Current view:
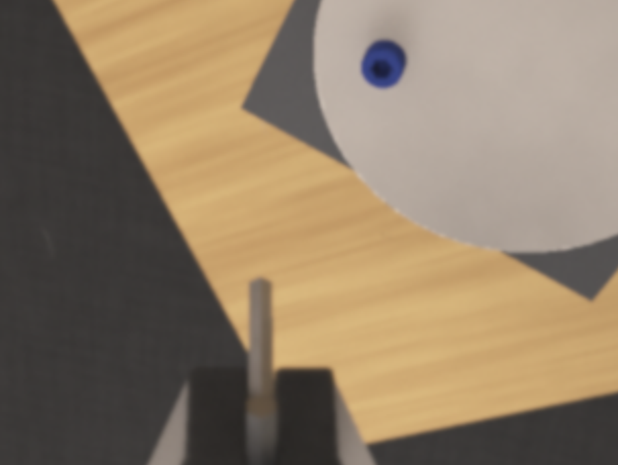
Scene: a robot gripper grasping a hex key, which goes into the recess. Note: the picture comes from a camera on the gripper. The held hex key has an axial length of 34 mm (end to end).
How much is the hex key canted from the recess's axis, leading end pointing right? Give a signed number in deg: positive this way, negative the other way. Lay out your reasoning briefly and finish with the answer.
Leading end at (260, 286)
20 mm back along its center line: (261, 403)
If it were straight, that would be at (213, 387)
The difference has a component of 50.1 px right
At about 9.38 px/mm, that's 50.1 / 9.38 = 5.3 mm
Its tail end leans asin(5.3 / 20) = 15° that way, so its leading end points left
So: -15
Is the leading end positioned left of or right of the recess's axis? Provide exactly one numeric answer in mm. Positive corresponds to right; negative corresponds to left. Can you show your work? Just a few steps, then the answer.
Leading end at (260, 286), recess at (381, 69)
Gap along the axis ≈ 68.7 mm
Pushed straight in, it lands at (366, 57)
Its miss has a component of 17.9 px left
Scale that way ≈ 6.16 px/mm
Offset = 17.9 / 6.16 = 2.9 mm
So: -2.9
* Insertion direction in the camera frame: [0.24, -0.58, 0.78]
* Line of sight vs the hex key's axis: 39°
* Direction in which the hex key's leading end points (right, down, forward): [-0.01, -0.66, 0.75]
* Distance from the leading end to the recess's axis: 3.0 mm
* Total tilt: 15°
